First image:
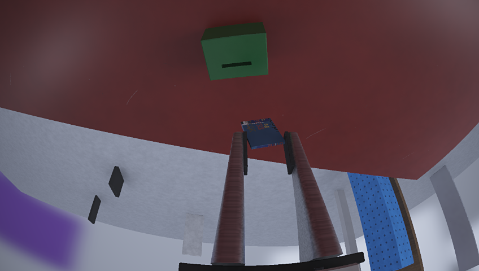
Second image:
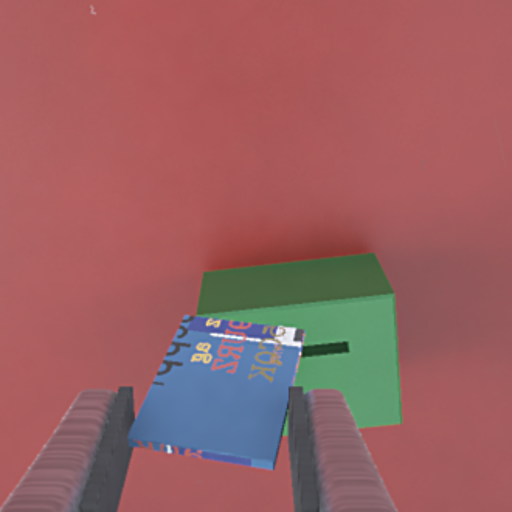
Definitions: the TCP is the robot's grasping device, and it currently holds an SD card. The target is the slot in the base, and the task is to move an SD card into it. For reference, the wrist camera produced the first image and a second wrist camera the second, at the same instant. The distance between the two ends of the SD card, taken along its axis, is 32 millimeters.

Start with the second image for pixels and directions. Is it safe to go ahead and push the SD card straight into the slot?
No. Tilt the SD card's back end 13.6 deg right and 11.6 deg closer to the camera, pivoting on its leading end. Roll it 6.9 deg counterclockwise, as seen from its back end. Shift the SD card 12 mm right and 29 mm farther from the camera. Then push it straight in.
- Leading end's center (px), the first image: (255, 120)
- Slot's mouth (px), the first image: (236, 64)
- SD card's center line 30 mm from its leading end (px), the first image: (267, 143)
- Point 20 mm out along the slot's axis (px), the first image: (236, 77)
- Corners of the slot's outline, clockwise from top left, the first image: (221, 64), (251, 61), (251, 64), (222, 68)
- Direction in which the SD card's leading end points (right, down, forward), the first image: [-0.22, -0.57, 0.80]
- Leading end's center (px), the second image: (244, 325)
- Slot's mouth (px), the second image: (301, 351)
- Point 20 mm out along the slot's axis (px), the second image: (308, 393)
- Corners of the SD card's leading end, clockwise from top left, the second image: (185, 314), (304, 328), (304, 337), (186, 322)
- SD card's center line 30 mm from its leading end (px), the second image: (202, 444)
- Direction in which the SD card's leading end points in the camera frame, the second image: [0.22, -0.50, 0.84]
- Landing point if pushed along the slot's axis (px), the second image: (245, 254)
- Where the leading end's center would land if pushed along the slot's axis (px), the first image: (253, 90)
